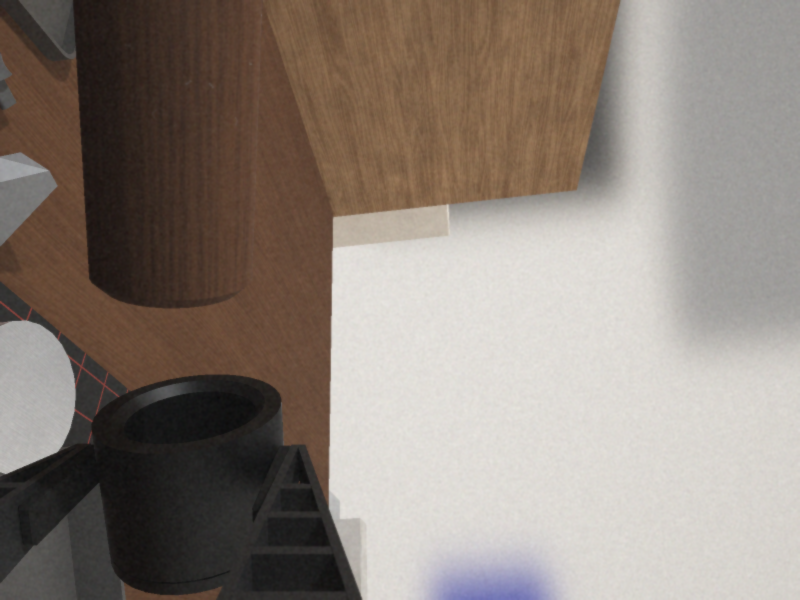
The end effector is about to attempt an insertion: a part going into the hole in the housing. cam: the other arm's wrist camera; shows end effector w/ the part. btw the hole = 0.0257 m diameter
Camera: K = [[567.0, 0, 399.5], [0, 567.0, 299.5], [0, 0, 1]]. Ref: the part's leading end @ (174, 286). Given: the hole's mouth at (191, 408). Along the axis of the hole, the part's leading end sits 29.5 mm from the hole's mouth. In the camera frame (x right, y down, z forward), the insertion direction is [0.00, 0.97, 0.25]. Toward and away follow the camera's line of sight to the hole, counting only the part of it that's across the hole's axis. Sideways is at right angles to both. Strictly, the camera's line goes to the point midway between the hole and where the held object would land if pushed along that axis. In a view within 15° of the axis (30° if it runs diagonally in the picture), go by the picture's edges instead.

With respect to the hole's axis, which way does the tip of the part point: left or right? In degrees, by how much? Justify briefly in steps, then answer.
Tip at (174, 286)
30 mm back along its center line: (173, 98)
If it were straight, that would be at (155, 97)
The difference has a component of 17.0 px right
At about 7.05 px/mm, that's 17.0 / 7.05 = 2.4 mm
Its rear end leans asin(2.4 / 30) = 5° that way, so its tip points left
So: Left, 5°
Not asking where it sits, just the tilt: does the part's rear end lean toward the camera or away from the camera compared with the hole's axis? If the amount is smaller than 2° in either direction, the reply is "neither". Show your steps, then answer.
Tip at (174, 286)
30 mm back along its center line: (173, 98)
If it were straight, that would be at (155, 97)
The difference has a component of 1.7 px toward the camera
At about 0.53 px/mm, that's 1.7 / 0.53 = 3.2 mm
Its rear end leans asin(3.2 / 30) = 6° that way, so its tip points away from the camera
So: Toward
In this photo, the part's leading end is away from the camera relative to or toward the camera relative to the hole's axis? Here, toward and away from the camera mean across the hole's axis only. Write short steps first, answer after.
Tip at (174, 286), hole at (191, 408)
Gap along the axis ≈ 29.5 mm
Pushed straight in, it lands at (190, 444)
Its miss has a component of 35.7 px toward the camera
Scale that way ≈ 2.26 px/mm
Offset = 35.7 / 2.26 = 15.8 mm
So: Toward
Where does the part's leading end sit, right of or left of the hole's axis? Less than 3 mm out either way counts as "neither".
neither
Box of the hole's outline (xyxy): [123, 383, 255, 438]
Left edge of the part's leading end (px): (104, 286)
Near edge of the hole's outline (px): (194, 436)
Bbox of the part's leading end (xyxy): [104, 268, 239, 308]
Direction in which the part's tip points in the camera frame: [-0.12, 0.94, 0.32]
